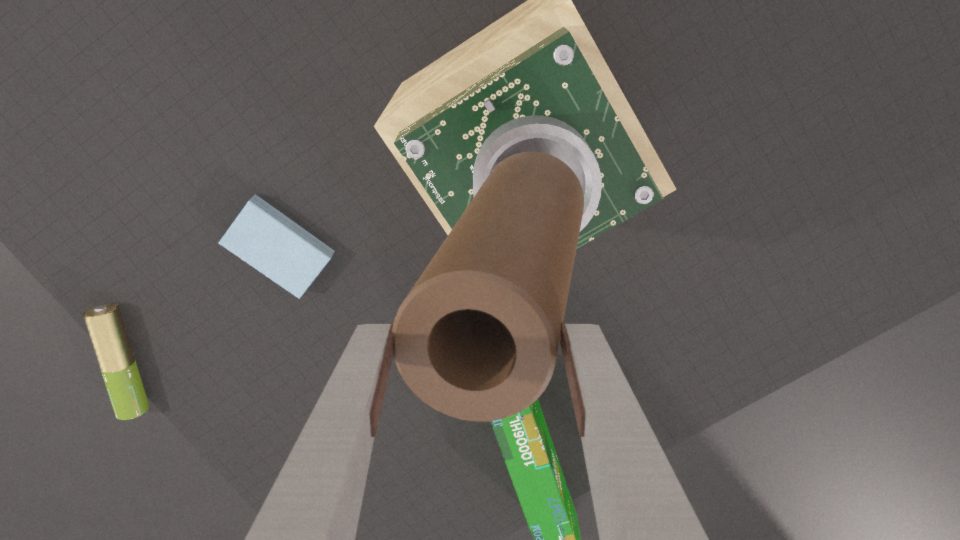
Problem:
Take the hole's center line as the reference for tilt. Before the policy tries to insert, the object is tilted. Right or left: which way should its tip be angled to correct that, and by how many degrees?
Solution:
Left, 9 degrees

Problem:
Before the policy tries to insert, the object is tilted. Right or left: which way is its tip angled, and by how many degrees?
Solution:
Right, 9 degrees

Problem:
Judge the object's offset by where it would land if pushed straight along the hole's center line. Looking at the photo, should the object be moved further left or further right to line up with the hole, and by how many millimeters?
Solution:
Further right, 2.6 mm

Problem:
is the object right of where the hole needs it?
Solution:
no

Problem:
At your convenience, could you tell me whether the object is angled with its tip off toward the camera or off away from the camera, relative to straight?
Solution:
Away
